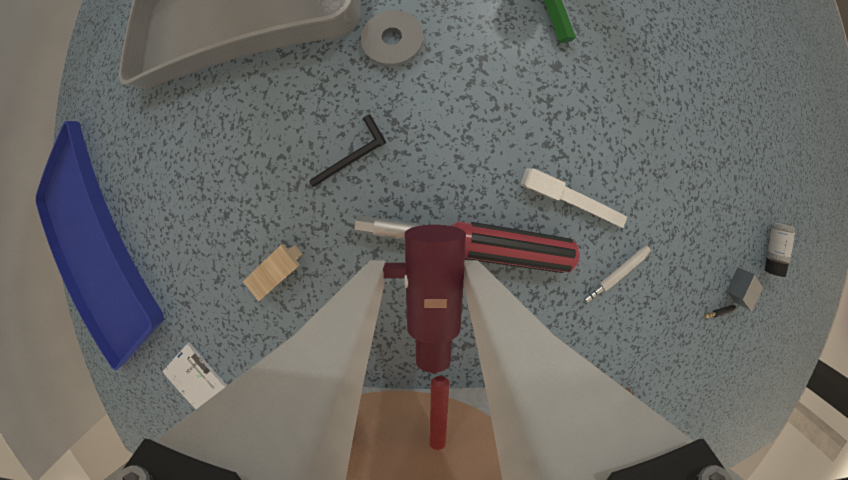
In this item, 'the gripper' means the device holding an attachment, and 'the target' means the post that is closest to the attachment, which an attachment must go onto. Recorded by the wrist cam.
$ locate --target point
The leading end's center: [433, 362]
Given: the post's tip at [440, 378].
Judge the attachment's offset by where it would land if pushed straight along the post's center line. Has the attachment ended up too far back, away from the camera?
Yes
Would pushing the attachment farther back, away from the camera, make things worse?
Yes
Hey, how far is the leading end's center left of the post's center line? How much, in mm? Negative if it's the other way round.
3
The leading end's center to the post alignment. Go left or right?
right
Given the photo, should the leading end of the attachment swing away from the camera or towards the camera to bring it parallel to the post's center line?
towards
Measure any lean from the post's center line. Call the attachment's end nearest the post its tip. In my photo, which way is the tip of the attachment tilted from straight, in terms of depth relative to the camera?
Away from the camera
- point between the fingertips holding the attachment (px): [423, 267]
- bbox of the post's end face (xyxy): [435, 375, 445, 381]
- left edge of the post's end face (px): [435, 378]
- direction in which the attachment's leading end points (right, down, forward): [0.00, 0.95, 0.31]
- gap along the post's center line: 6 mm
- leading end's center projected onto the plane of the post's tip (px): [432, 373]
